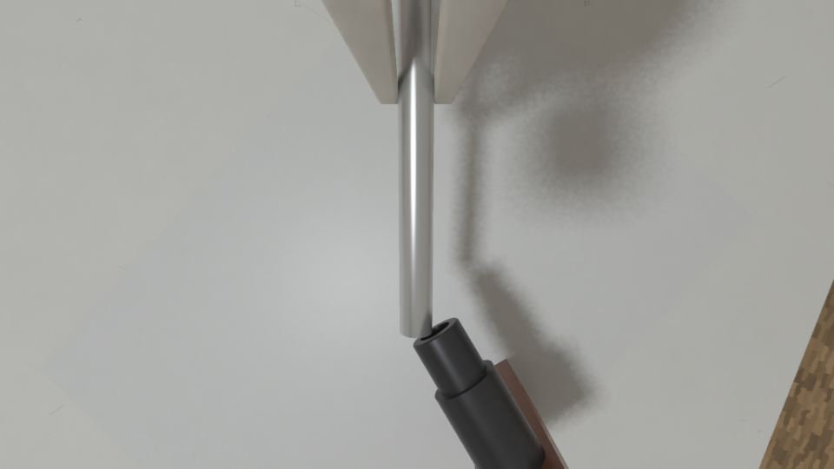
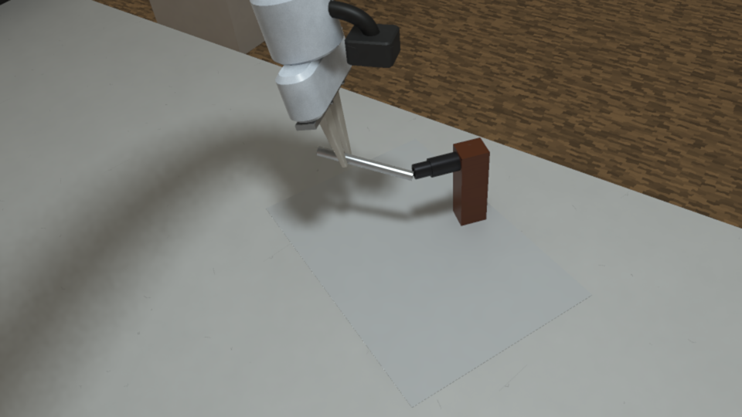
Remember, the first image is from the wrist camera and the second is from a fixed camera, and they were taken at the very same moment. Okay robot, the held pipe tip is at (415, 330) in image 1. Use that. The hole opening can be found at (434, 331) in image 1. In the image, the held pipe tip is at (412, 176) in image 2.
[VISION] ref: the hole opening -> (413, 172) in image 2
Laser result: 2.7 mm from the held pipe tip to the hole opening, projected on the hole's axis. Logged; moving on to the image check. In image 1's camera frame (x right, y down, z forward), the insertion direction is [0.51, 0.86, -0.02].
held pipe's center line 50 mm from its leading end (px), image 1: (415, 156)
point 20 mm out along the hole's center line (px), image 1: (399, 271)
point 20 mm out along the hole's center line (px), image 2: (394, 176)
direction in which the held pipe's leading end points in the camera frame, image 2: [0.96, 0.26, -0.12]
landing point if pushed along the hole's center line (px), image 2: (415, 175)
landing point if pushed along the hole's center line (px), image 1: (420, 339)

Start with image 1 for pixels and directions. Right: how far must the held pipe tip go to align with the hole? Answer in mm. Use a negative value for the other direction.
4.7

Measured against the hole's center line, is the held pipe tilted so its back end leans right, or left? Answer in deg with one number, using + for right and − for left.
29

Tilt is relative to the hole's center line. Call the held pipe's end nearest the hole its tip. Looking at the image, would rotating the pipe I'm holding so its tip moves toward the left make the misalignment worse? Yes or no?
Yes

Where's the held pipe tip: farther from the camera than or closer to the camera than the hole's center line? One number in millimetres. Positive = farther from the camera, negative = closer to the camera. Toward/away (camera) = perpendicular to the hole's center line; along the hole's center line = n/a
1.2

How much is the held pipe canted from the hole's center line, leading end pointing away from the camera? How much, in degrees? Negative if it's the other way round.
17

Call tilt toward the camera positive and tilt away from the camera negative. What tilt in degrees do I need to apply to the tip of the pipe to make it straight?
+17°

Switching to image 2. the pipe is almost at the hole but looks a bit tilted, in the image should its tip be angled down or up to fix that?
its tip should be angled up.

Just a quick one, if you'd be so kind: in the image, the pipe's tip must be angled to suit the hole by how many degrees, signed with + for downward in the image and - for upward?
-29°
